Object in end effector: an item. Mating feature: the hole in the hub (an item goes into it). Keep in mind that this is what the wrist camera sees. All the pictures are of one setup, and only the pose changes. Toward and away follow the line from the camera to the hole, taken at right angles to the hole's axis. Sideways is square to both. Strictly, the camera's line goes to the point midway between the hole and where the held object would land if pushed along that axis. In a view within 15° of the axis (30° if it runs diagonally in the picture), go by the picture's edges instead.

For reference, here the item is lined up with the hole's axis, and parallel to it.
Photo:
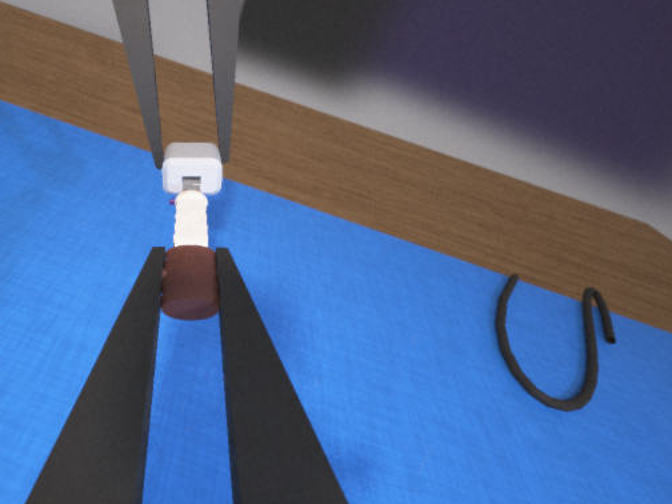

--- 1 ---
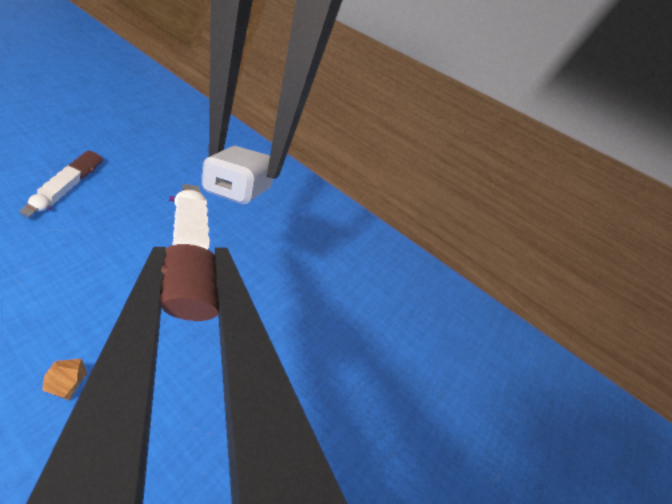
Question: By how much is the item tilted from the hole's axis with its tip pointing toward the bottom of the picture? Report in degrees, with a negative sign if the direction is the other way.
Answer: -20.8
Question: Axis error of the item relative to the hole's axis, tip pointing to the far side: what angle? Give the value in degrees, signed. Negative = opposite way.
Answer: +27.8
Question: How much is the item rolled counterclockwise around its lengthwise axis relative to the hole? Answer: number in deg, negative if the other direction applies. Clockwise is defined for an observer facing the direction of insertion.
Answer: -5.5
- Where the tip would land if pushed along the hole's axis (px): (213, 175)

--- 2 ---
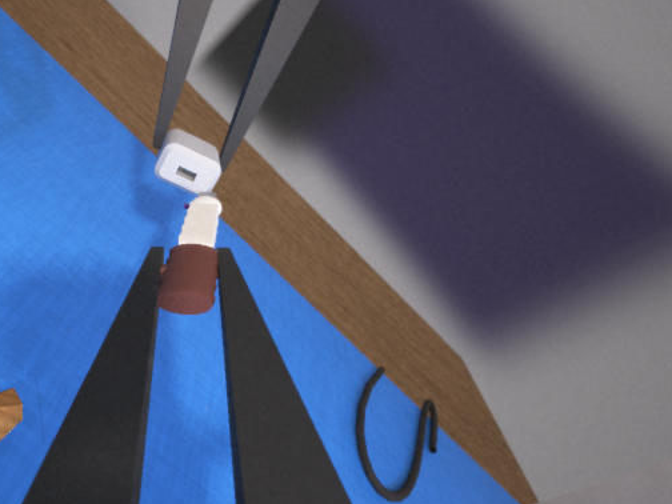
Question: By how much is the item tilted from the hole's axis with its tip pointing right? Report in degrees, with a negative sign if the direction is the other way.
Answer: +6.3
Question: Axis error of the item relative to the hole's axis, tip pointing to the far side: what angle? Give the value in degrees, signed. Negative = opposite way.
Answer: +3.7
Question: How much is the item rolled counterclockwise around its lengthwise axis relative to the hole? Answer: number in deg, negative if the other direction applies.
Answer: +26.2
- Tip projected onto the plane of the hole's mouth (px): (208, 194)

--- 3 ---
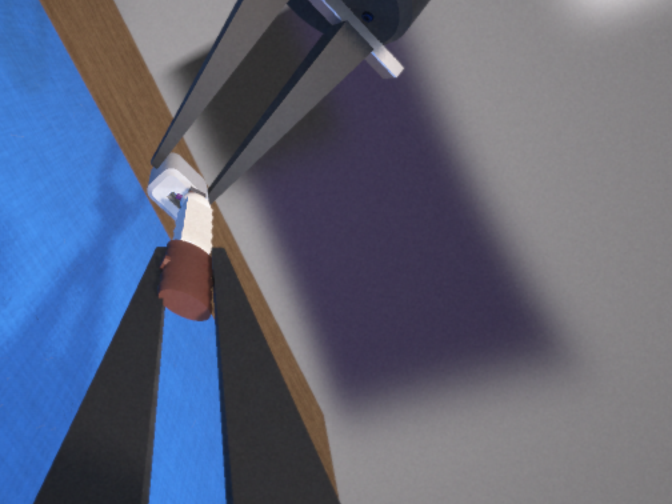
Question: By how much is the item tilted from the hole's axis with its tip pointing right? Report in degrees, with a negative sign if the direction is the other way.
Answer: +3.7
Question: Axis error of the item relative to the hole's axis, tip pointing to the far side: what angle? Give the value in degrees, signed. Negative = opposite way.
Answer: +1.5
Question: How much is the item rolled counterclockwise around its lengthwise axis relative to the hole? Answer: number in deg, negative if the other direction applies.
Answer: +17.1
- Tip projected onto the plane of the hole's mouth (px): (196, 190)
